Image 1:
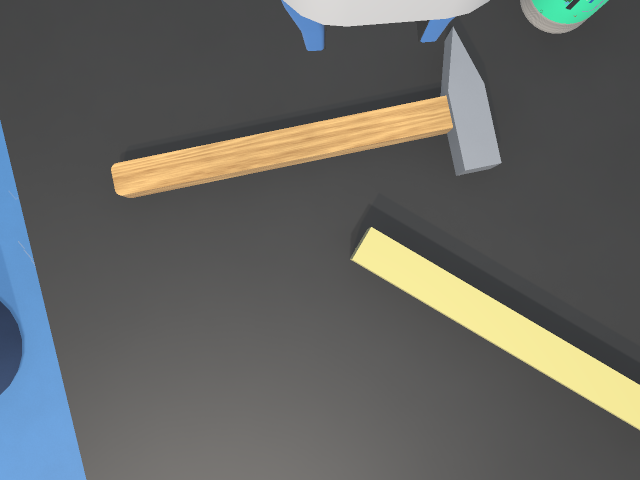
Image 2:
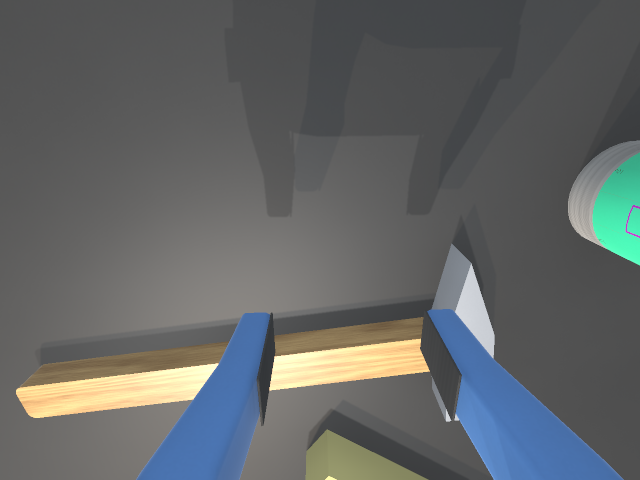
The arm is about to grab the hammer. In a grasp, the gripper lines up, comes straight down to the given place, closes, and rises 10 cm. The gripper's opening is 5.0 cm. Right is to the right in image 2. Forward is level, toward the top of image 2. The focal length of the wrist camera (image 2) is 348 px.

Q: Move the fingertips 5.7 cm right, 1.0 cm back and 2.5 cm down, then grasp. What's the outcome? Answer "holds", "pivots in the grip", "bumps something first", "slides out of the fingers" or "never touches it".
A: never touches it

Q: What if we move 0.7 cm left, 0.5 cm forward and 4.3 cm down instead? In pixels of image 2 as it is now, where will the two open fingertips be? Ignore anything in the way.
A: [268, 264] and [379, 262]

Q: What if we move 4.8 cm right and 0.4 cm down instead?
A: [411, 323] and [553, 320]

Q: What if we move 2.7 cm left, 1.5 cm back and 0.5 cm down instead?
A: [203, 360] and [339, 357]

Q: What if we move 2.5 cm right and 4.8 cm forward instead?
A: [352, 192] and [524, 189]

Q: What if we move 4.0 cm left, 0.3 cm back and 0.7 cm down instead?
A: [164, 328] and [304, 325]

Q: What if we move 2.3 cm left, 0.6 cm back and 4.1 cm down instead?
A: [234, 290] and [345, 288]

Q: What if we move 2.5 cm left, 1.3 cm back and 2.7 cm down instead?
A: [222, 321] and [341, 319]
